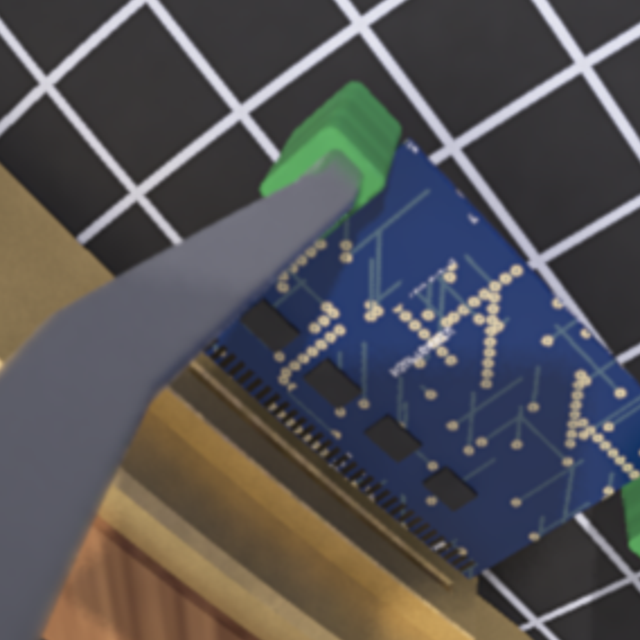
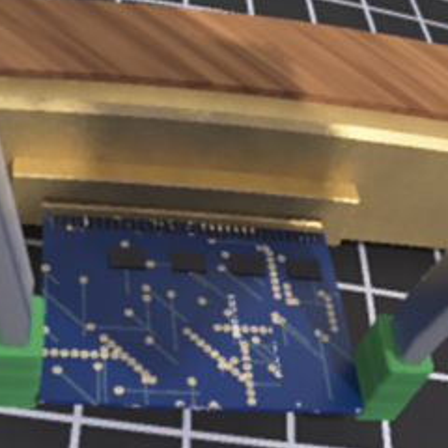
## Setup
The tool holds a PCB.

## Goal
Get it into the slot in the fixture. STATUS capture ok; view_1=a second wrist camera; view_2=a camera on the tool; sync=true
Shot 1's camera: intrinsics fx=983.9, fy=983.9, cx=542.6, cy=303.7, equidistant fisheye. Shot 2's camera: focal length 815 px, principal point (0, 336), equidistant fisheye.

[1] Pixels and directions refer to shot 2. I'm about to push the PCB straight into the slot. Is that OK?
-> Yes. It's lined up and straight, so slide it straight in.
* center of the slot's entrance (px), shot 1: (317, 476)
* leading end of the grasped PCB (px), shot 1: (334, 465)
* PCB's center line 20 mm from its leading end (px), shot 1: (419, 405)
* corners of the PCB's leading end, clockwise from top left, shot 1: (191, 335), (464, 570), (463, 576), (189, 340)
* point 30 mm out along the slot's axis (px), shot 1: (445, 387)
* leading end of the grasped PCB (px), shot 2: (188, 223)
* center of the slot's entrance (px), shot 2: (187, 211)
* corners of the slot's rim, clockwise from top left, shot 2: (48, 199), (318, 219), (316, 224), (47, 205)
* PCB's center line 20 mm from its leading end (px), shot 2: (196, 291)
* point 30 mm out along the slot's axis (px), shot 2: (199, 312)
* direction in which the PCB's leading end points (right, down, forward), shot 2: [0.05, -0.83, 0.56]
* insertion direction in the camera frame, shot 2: [0.05, -0.82, 0.56]
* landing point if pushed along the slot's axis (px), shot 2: (186, 211)
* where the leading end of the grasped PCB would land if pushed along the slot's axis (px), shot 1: (318, 477)
